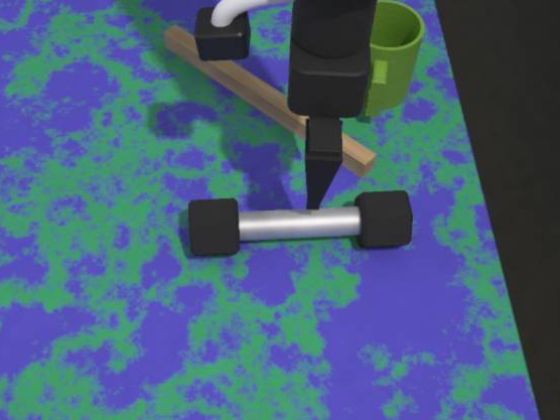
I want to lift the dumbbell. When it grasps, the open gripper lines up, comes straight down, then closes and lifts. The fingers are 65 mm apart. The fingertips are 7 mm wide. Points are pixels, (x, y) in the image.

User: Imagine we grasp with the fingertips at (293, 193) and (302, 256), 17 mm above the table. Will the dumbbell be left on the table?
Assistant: No.
